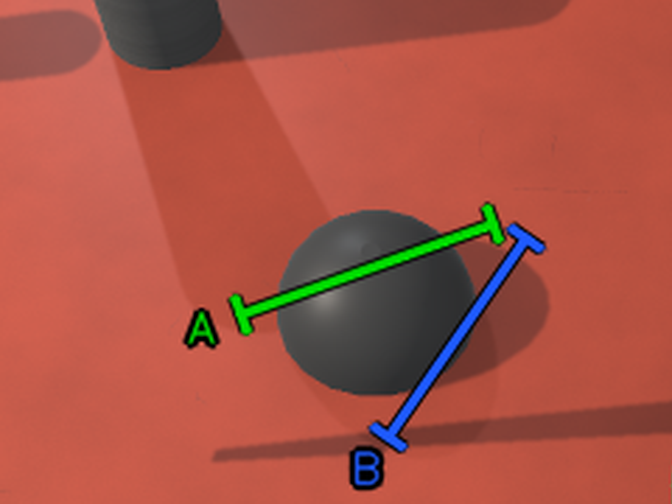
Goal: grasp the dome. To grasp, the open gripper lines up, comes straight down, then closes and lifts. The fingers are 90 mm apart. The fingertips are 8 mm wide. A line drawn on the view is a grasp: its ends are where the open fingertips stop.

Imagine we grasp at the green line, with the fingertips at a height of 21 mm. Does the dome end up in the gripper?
No
